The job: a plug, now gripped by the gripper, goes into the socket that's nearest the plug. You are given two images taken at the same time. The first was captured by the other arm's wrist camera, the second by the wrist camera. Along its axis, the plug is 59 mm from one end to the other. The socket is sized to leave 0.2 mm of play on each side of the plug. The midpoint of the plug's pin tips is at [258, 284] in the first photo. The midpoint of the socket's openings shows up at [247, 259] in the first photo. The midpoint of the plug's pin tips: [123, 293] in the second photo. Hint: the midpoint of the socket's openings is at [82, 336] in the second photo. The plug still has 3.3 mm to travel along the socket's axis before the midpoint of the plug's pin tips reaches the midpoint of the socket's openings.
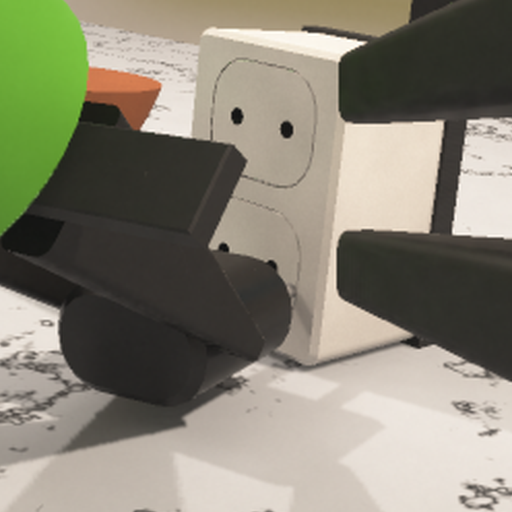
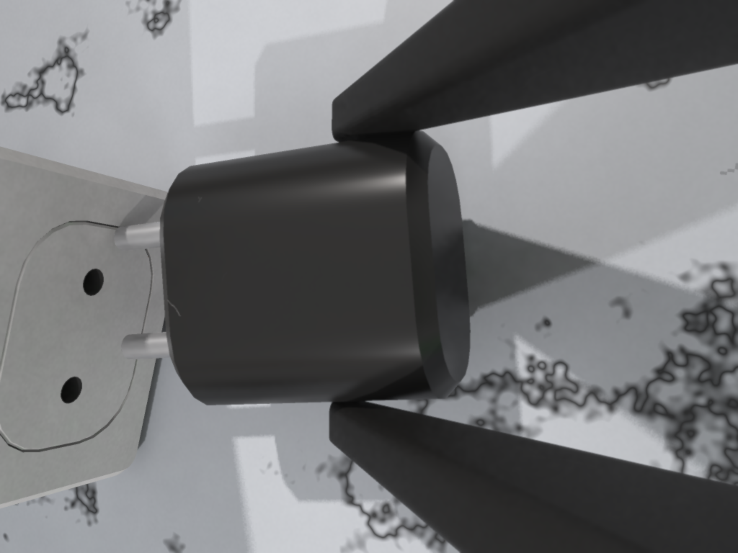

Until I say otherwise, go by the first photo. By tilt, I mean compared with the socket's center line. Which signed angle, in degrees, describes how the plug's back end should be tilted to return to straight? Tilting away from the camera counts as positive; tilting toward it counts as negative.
+15°

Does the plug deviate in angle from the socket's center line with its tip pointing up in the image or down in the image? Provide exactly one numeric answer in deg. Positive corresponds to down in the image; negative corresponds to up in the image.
-8

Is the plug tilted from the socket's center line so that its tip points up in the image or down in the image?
Up

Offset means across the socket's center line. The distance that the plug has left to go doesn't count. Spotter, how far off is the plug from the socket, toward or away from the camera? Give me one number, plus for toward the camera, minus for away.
+6 mm

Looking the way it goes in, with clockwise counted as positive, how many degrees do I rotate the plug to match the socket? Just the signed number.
+3

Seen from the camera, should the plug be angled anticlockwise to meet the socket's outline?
No
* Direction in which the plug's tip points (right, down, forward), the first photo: [0.40, -0.16, 0.90]
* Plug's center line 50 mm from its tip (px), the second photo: [394, 267]
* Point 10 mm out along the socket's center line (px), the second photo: [127, 349]
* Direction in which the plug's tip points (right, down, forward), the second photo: [-0.94, 0.08, 0.33]
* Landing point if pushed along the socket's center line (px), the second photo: [109, 289]
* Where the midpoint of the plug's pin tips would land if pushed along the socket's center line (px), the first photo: [267, 282]
